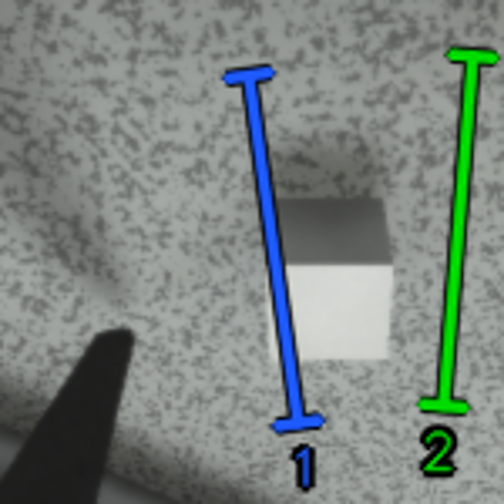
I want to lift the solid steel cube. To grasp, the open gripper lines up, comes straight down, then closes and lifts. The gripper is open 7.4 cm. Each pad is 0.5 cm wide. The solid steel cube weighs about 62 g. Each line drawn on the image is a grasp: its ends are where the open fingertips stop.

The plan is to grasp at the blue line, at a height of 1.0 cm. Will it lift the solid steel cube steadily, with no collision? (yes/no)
yes
